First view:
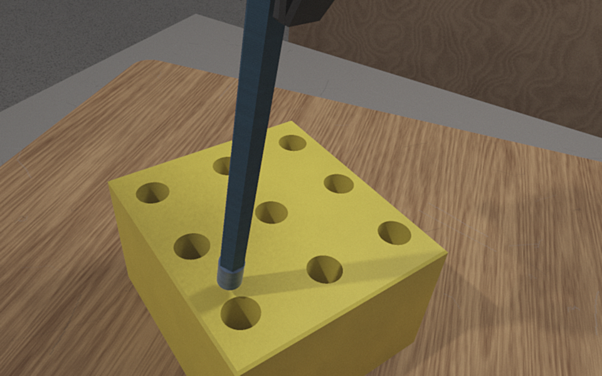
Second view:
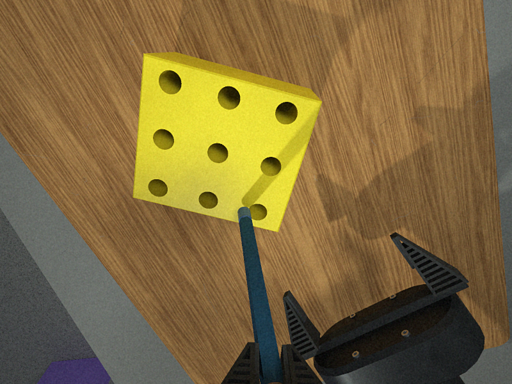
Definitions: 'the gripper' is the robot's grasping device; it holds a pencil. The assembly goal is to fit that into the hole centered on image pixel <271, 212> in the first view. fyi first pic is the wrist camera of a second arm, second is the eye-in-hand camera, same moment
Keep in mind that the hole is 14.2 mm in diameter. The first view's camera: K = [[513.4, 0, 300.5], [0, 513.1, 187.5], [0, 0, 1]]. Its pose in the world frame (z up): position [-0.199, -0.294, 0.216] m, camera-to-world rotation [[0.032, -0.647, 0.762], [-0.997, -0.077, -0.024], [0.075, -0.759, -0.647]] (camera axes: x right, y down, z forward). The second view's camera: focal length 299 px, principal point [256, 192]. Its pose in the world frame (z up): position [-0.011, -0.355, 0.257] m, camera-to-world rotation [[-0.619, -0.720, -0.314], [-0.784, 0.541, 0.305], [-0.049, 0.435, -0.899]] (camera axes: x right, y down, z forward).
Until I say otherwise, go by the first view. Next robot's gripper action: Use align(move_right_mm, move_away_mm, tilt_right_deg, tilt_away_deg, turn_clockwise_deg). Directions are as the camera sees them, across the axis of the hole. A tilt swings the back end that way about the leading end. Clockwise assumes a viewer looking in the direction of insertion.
align(15.7, 41.7, -5, 9, 0)
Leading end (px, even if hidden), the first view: [229, 280]
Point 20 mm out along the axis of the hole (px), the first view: [273, 175]
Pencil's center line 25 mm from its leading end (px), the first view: [234, 240]
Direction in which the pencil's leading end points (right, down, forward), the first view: [-0.17, 0.64, 0.75]
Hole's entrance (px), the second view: [217, 153]
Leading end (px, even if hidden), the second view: [243, 211]
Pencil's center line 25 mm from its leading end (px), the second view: [247, 232]
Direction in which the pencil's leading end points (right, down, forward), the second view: [-0.12, -0.48, 0.87]
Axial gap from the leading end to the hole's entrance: 5.9 mm
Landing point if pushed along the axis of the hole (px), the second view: [244, 207]
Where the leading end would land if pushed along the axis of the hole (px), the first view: [229, 291]
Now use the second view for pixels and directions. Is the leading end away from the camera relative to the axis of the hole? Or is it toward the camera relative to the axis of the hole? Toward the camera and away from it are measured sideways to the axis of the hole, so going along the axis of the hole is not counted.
Away
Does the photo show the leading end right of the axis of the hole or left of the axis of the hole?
Right
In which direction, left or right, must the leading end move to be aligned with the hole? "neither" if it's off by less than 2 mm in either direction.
Left
